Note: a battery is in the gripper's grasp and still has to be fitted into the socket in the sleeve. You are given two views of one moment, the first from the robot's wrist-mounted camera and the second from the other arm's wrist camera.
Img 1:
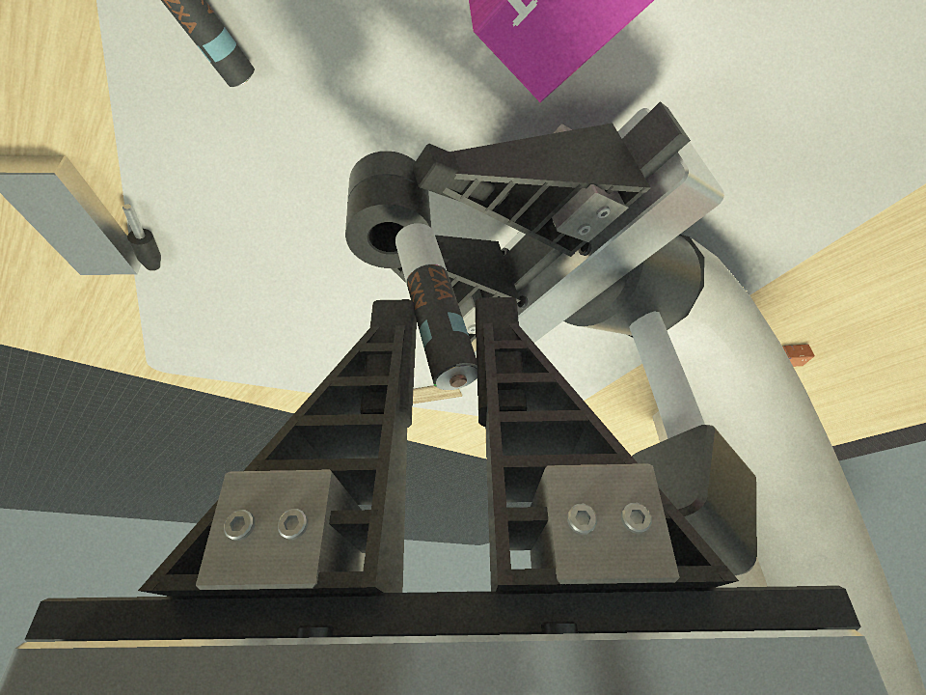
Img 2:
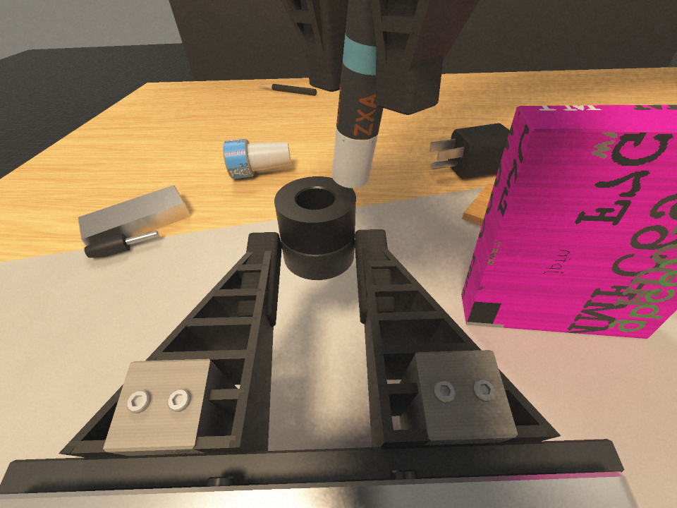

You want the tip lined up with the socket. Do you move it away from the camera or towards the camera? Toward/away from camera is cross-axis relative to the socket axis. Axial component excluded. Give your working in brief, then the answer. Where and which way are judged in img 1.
Img 1: tip at (414, 238), socket at (389, 238)
Img 2: tip at (350, 176), socket at (315, 197)
Let g be the gap along the axis, d the offset away from img 1's camera, and s the offset to the right in img 1
s ≈ 6.9 mm
In img 1 it looks -0.4 mm out along the axis: 0.69 g + 0.73 d - 0.03 s = -0.4
In img 2 it looks 5.1 mm out along the axis: 0.83 g - 0.25 d - 0.5 s = 5.1
Solving: g = 8.0 mm, d = -7.8 mm
Final answer: Away
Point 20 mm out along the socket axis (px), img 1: (389, 292)
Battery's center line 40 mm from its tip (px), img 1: (452, 363)
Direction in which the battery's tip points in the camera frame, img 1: [-0.26, -0.81, 0.53]
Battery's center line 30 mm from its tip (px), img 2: (367, 63)
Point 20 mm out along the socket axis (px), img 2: (310, 132)
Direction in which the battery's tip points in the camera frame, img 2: [-0.09, 0.62, 0.78]
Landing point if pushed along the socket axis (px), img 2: (349, 200)
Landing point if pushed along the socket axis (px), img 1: (413, 217)
